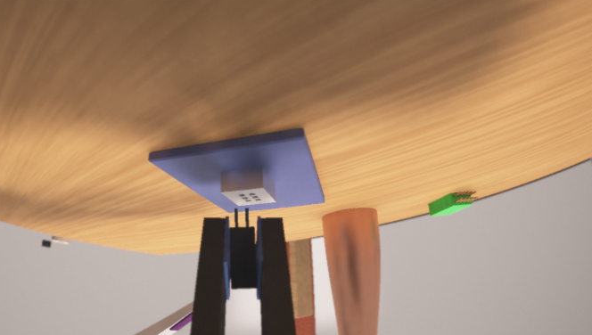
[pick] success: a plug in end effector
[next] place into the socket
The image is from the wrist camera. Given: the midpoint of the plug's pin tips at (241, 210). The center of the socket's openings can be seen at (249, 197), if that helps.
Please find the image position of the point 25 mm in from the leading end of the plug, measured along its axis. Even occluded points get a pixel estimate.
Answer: (244, 285)
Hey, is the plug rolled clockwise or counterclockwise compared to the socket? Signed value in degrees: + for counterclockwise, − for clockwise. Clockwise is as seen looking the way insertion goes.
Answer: -18
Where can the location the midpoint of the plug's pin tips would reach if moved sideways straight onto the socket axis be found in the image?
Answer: (249, 209)
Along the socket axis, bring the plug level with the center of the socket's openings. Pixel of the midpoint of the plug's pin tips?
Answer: (241, 198)
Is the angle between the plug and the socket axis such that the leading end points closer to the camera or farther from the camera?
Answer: Closer
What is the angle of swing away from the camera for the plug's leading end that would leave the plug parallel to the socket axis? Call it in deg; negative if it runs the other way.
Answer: 5
